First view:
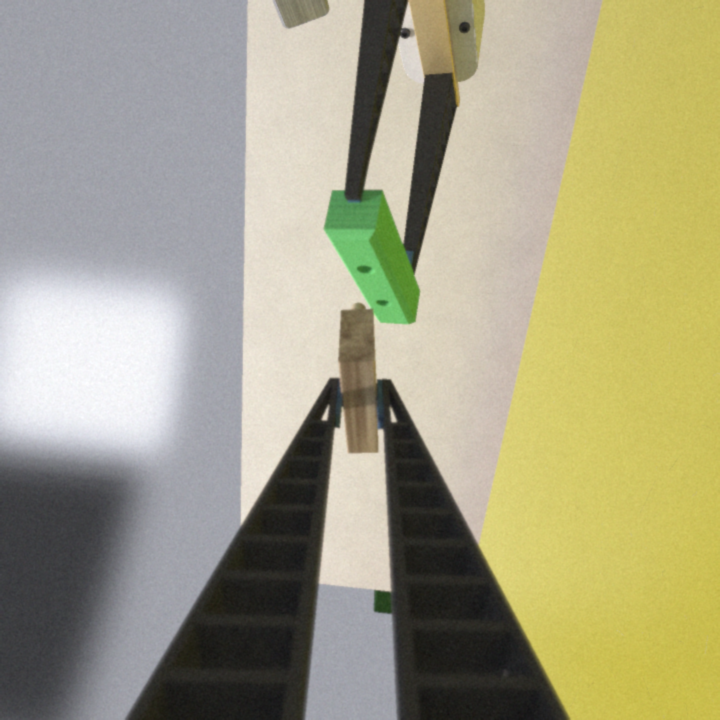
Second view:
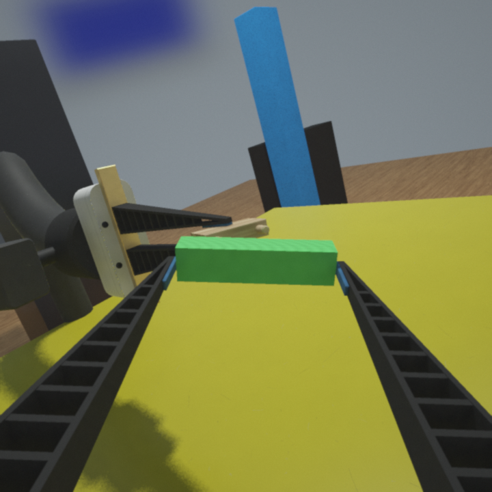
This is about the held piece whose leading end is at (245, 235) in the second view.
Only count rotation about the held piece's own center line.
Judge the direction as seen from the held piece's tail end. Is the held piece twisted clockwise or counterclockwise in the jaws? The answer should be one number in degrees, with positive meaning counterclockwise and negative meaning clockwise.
4
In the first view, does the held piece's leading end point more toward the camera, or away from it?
away
